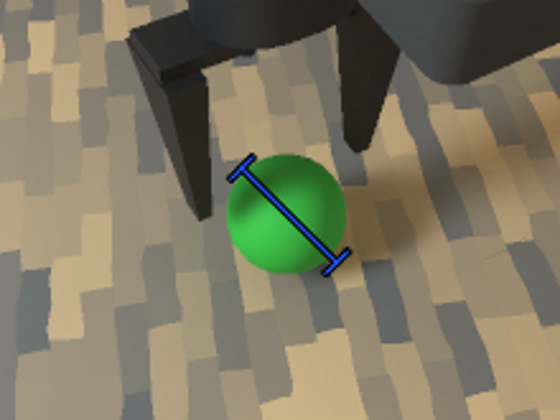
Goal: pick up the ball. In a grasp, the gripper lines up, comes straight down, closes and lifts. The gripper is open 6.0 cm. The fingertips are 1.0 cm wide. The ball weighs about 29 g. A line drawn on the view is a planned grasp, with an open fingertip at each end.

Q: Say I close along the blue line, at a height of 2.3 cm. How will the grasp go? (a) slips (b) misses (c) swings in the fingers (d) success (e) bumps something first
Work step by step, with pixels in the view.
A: Open fingertips: (241, 168) and (336, 262)
Way in: clear.
The fingers overlap it by 2.2 cm from their tips.
Width at the pads: 4.5 cm
Once gripped, the pads press on it head-on.
Weight: about 29 g
Center of mass: (286, 214), 0.0 cm horizontally from the middle of where it's gripped
The pads can hold that.
Answer: d
